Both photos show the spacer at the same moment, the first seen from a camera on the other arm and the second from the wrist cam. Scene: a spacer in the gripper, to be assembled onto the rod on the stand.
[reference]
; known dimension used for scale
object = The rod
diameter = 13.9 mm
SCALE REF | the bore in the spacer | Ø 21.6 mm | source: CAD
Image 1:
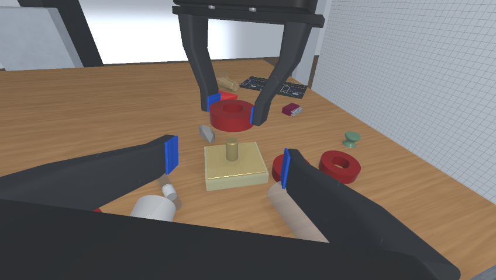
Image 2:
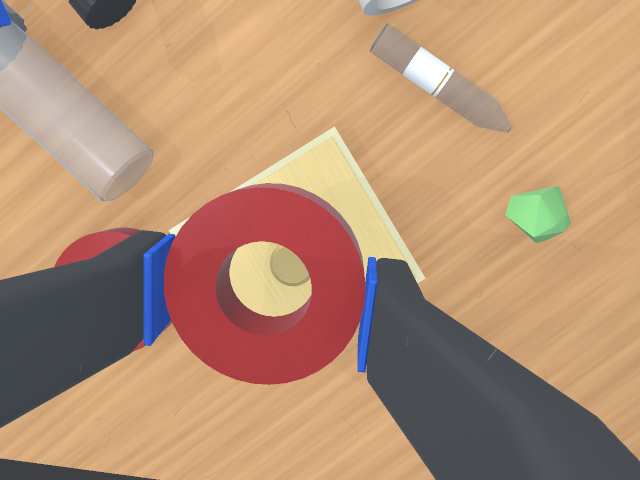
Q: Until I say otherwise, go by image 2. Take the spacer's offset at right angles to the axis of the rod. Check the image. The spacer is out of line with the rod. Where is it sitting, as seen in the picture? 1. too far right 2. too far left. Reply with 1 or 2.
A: 2

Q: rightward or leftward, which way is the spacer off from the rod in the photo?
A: leftward

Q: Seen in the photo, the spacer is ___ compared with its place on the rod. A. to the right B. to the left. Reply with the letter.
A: B

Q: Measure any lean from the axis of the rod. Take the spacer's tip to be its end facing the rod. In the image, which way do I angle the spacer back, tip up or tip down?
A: Tip down

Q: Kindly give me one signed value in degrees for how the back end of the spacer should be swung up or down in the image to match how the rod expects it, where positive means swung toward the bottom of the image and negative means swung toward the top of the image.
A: -3°

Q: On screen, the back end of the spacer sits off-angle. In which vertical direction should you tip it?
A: Up

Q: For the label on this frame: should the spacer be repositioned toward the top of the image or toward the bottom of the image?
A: Bottom

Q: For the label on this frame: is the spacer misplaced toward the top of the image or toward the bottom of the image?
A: Top

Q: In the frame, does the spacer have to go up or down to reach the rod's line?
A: It has to go down in the frame.
